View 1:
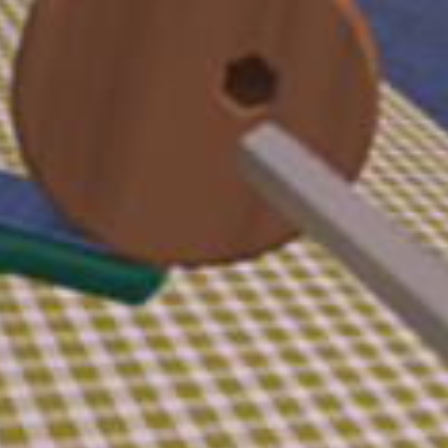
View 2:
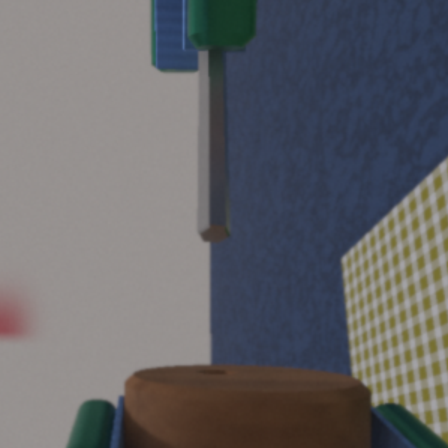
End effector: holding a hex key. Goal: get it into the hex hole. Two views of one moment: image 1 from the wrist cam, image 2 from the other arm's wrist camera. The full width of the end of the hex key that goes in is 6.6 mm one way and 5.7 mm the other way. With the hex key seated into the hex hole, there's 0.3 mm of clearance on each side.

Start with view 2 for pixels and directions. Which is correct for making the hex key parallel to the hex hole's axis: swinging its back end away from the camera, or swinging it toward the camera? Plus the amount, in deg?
Toward, 25°

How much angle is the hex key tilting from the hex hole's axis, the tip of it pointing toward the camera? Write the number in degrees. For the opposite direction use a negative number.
+25
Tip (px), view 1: (261, 150)
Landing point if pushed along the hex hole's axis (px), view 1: (239, 72)
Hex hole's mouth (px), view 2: (217, 372)
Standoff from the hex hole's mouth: 26.4 mm
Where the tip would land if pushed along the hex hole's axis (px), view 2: (212, 372)
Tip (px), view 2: (213, 235)
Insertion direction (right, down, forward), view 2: [-0.01, 1.00, 0.00]

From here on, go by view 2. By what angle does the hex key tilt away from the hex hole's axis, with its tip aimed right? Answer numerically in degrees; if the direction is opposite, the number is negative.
+1

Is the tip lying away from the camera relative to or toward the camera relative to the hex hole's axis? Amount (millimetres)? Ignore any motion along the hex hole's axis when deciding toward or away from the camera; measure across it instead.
Toward, 1.7 mm
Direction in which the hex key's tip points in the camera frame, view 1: [-0.62, -0.41, 0.67]
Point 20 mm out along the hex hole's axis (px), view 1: (267, 141)
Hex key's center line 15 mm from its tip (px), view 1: (340, 219)
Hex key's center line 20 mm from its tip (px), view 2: (213, 155)
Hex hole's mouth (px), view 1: (250, 84)
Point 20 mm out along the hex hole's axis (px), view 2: (218, 269)

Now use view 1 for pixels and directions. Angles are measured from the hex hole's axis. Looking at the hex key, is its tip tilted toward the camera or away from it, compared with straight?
toward

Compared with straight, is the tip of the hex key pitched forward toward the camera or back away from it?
The tip is pitched forward toward the camera.
